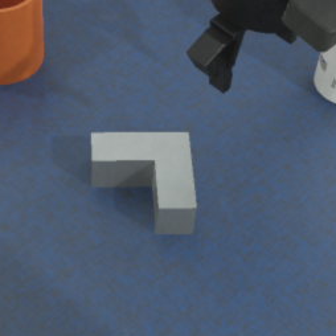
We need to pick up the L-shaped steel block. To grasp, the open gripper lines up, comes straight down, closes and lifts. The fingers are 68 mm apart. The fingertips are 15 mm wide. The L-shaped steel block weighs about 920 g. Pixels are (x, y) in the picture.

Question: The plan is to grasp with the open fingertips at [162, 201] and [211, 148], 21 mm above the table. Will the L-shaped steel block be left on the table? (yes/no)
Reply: yes
